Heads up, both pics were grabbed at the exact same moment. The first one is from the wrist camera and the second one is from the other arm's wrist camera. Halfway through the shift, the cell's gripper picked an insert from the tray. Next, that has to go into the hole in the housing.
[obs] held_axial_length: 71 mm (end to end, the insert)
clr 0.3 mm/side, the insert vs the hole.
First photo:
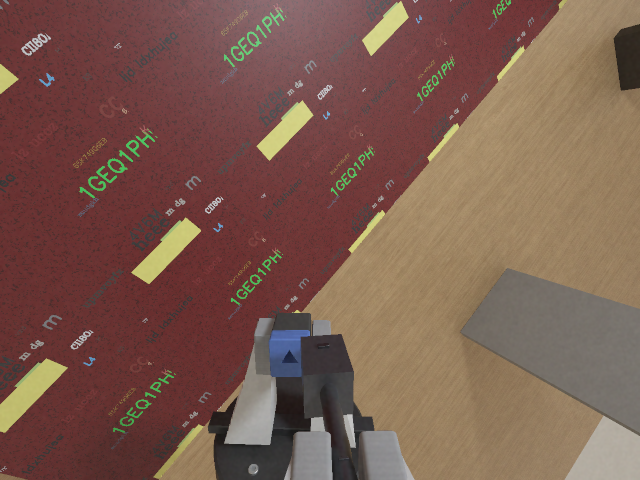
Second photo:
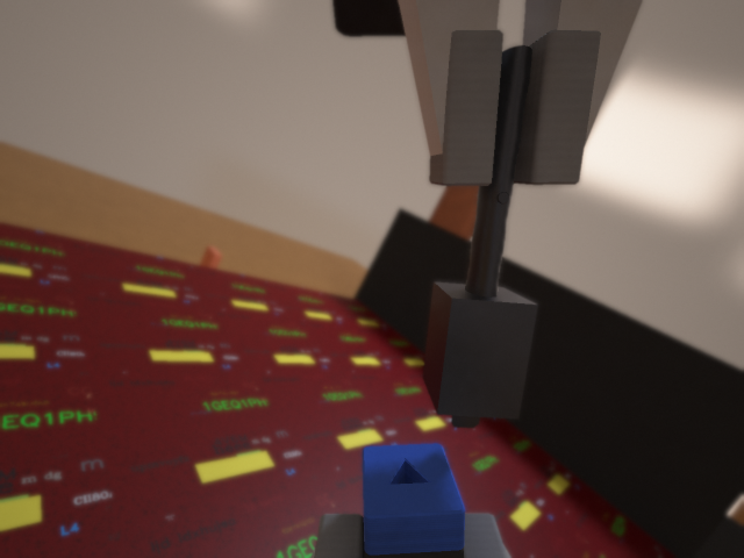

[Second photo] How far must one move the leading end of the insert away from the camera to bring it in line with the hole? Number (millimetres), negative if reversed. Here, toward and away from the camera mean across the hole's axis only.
-11.7
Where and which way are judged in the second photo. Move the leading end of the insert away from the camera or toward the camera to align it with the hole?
Toward
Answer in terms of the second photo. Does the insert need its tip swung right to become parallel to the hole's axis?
Yes
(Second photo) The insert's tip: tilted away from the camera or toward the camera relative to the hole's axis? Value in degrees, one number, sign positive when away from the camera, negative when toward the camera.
-2
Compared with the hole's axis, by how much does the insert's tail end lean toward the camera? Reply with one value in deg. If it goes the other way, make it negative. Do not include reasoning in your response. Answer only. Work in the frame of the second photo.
-2
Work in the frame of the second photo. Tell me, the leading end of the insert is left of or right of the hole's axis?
Right
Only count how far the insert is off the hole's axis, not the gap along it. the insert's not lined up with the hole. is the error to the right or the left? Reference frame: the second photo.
to the right
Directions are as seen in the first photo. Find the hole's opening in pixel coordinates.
(289, 358)
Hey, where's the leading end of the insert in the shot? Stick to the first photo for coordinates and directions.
(319, 344)
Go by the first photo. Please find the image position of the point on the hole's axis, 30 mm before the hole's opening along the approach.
(280, 415)
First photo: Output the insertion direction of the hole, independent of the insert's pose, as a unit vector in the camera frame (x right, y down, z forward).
[0.00, -0.24, 0.97]
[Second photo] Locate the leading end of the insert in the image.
(461, 424)
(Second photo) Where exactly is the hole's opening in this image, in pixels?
(407, 474)
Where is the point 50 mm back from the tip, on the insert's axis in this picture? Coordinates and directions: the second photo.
(496, 180)
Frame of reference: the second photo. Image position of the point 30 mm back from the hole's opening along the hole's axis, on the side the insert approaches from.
(407, 320)
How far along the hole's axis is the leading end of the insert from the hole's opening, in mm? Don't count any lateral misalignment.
3.8 mm
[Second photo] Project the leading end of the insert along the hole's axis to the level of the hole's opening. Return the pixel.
(461, 440)
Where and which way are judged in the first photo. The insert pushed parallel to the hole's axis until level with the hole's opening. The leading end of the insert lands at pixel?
(319, 339)
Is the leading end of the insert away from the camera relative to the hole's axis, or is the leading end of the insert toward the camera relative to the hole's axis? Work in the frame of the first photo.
Toward
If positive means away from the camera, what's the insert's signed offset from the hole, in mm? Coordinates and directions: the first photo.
-10.4 mm
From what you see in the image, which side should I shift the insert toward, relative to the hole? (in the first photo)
The left
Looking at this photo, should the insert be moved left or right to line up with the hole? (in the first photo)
It should be moved left.
